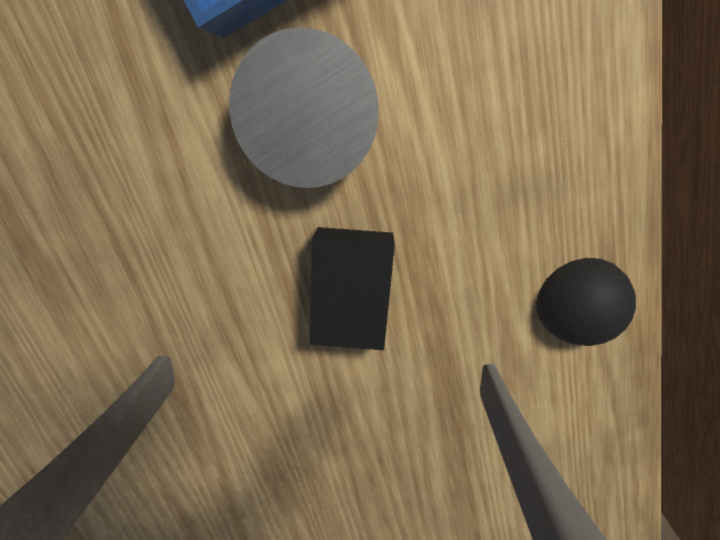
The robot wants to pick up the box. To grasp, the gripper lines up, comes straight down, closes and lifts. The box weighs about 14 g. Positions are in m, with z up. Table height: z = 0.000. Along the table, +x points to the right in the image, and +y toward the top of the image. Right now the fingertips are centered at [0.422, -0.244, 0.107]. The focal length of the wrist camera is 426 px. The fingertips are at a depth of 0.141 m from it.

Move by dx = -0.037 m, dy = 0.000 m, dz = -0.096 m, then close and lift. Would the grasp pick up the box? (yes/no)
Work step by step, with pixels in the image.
Open fingertips: [185, 267] and [372, 270]
Their height above the table: 0.011 m
Way in: a finger hits the box at [377, 269].
Answer: no

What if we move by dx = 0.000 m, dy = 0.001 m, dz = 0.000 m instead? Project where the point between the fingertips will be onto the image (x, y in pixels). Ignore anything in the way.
[325, 371]

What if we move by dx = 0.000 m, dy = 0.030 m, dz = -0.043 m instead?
[335, 248]

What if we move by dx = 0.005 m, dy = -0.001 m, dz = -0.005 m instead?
[340, 368]

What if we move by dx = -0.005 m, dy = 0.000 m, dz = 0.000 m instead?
[308, 374]

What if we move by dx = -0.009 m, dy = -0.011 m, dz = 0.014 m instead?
[292, 430]

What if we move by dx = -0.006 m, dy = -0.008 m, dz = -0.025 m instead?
[316, 353]

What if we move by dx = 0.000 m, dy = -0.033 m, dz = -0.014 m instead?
[332, 425]

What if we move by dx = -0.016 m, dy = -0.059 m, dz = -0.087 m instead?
[317, 371]
